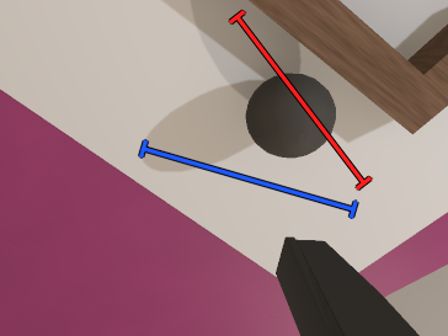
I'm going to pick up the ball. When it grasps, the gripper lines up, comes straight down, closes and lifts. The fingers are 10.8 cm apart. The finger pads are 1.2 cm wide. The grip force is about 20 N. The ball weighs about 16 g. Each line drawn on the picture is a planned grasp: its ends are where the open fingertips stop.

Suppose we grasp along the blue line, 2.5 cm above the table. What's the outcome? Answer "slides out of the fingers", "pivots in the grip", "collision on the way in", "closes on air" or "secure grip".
closes on air
